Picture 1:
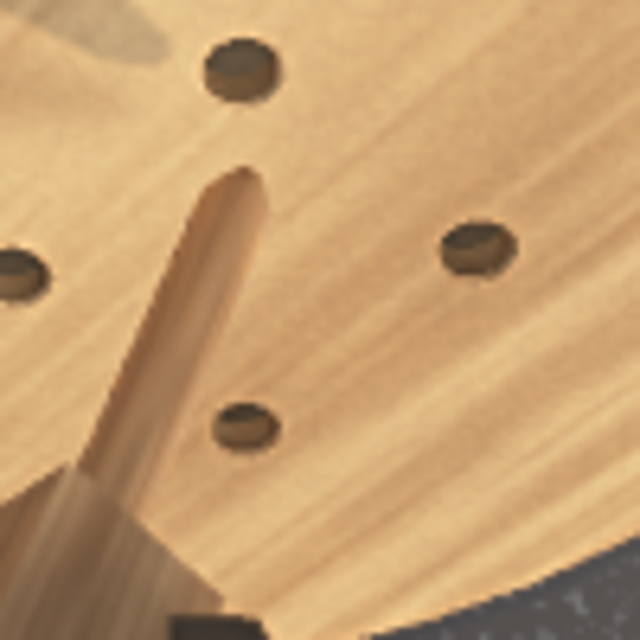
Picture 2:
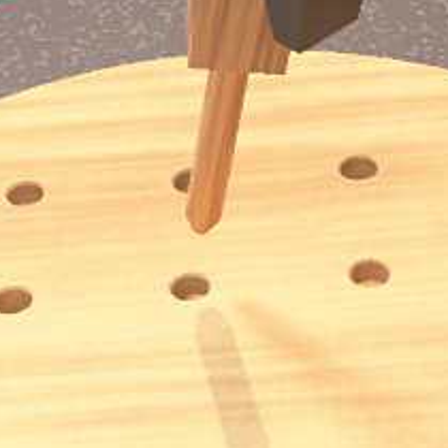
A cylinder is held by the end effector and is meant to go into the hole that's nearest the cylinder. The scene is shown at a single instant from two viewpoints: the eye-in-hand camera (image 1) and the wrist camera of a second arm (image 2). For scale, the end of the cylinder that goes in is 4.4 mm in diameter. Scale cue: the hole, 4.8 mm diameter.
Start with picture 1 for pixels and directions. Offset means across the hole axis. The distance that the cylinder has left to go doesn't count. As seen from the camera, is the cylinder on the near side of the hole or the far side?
far
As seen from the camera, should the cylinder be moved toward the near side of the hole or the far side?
near
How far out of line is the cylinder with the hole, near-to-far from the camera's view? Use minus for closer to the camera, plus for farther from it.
+2.5 mm
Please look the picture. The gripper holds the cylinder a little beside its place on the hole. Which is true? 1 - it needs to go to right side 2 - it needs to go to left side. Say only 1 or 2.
1
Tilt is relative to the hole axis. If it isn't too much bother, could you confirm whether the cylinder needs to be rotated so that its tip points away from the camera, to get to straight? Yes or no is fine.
No
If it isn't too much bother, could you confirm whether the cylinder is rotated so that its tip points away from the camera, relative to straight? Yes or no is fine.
Yes
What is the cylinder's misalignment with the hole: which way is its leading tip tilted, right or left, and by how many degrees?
Right, 19 degrees
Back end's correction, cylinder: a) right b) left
a
